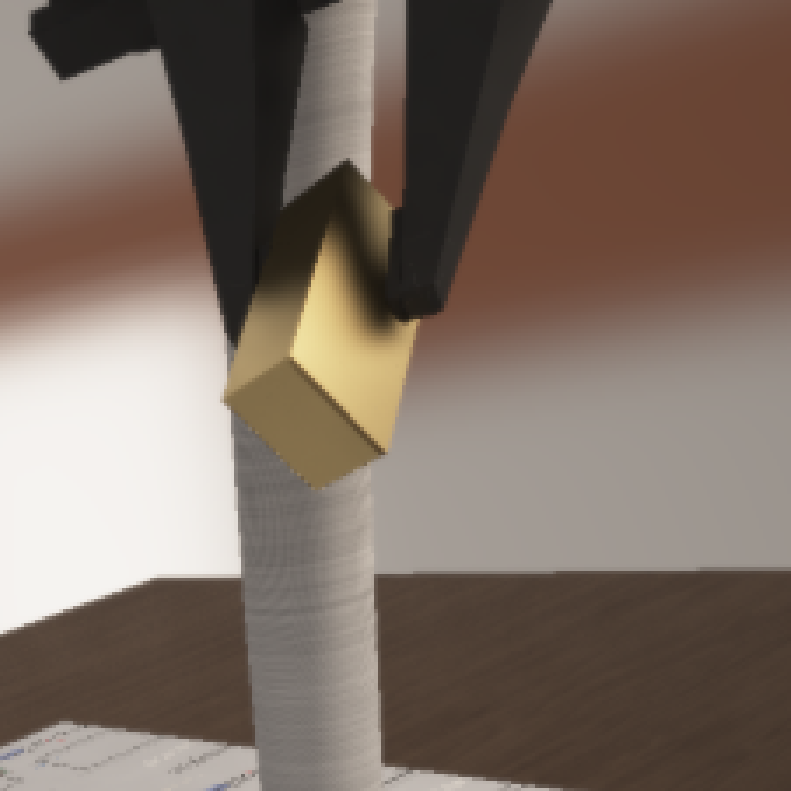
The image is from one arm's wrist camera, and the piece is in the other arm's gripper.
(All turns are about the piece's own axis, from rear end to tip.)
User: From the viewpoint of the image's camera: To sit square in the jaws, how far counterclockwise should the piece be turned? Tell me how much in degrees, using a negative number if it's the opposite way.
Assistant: -25.0
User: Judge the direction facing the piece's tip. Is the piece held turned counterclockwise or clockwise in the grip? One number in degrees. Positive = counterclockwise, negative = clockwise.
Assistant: 25.0
